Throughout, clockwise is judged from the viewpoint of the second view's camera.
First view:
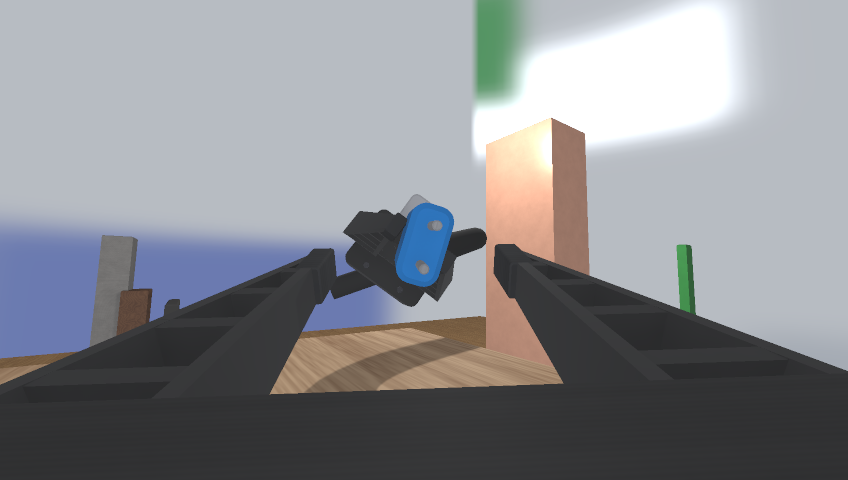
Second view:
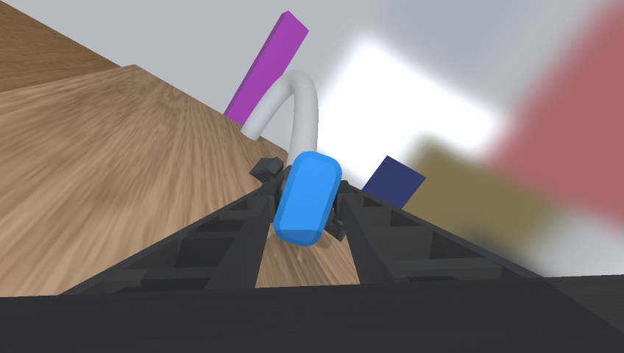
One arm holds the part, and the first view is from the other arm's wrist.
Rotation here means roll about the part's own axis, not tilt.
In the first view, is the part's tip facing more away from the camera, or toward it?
Toward
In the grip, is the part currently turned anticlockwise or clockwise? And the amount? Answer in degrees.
20° clockwise
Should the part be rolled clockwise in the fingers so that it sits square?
No
